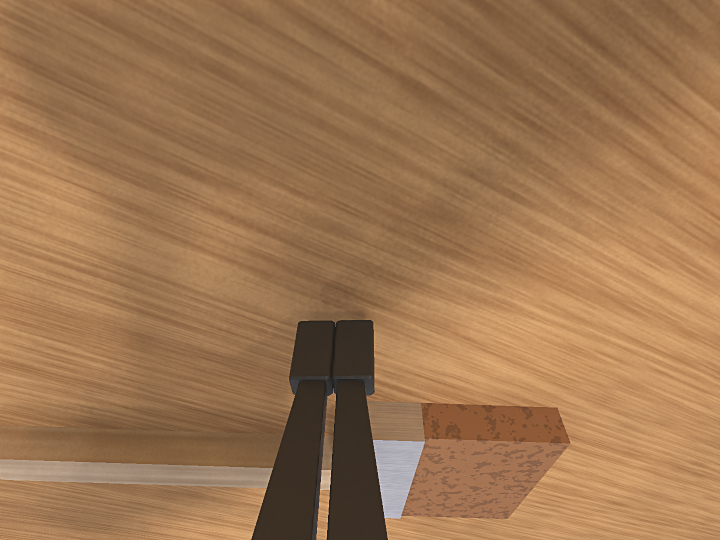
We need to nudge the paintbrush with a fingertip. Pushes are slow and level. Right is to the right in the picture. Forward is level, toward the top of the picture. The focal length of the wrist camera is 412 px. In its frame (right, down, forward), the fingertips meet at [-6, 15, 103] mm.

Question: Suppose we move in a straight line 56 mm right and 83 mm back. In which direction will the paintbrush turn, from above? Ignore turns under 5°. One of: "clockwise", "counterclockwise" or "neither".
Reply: clockwise

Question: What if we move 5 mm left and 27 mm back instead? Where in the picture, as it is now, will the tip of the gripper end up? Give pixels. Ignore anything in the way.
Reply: [321, 389]

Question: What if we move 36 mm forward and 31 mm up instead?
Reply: [313, 336]
